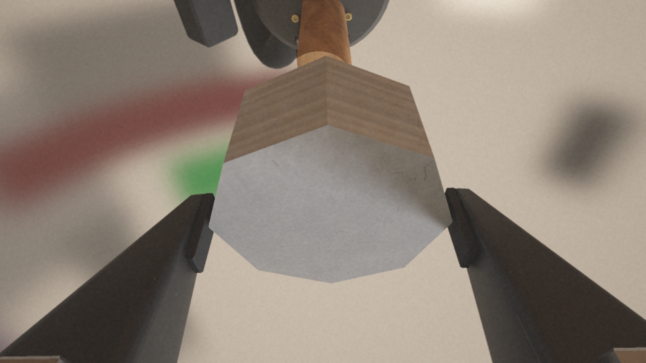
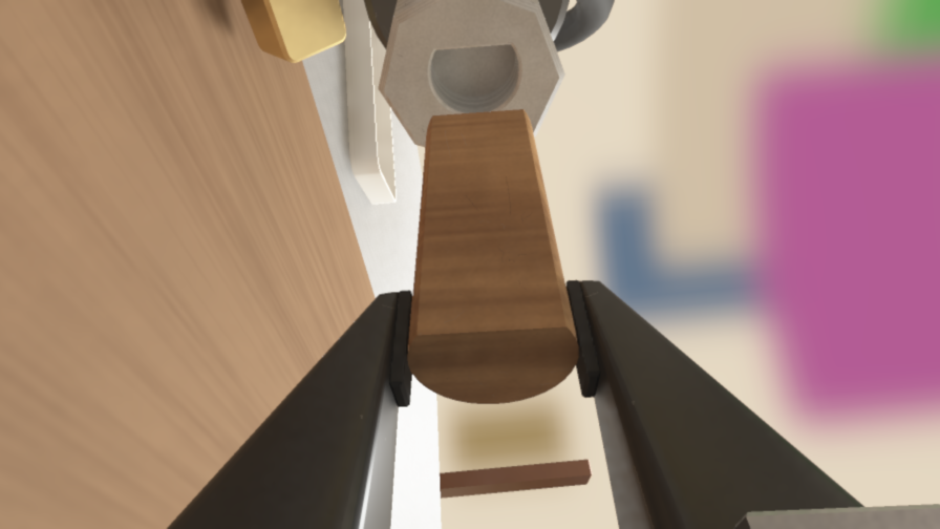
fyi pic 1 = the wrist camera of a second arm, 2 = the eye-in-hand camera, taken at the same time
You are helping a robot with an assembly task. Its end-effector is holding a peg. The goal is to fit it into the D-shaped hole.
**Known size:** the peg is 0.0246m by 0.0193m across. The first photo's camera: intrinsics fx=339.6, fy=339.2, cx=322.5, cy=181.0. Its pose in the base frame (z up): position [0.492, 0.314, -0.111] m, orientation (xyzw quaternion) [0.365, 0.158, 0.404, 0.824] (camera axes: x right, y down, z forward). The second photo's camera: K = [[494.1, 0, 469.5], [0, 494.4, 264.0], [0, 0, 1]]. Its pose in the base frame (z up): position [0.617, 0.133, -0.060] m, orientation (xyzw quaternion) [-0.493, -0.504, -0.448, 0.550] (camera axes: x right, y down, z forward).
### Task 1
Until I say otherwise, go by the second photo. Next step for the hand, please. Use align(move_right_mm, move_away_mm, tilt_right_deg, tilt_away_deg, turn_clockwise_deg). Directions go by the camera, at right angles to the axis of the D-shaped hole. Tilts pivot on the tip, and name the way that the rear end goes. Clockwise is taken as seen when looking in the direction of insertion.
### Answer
align(-0.1, -0.1, 0, 0, 0)
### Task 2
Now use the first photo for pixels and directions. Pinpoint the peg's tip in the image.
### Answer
(319, 85)
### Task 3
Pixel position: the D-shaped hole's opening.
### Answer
(318, 150)
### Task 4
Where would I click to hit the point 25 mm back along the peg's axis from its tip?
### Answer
(319, 52)
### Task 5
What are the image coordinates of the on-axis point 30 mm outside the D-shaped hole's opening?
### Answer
(318, 92)
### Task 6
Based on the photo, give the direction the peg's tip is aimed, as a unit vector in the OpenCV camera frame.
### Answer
[0.00, 0.72, -0.69]
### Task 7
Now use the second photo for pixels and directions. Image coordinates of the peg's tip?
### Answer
(479, 140)
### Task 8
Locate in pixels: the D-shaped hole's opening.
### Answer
(474, 74)
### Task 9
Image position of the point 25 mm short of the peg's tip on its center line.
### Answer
(483, 208)
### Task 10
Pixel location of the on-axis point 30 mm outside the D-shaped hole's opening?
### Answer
(478, 129)
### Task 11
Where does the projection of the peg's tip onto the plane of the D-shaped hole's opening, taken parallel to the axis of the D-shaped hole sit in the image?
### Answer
(475, 74)
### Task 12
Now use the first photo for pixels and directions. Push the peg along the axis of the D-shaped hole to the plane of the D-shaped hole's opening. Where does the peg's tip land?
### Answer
(318, 150)
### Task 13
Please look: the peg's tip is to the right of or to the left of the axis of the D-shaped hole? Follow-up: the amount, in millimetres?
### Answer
0.1 mm right
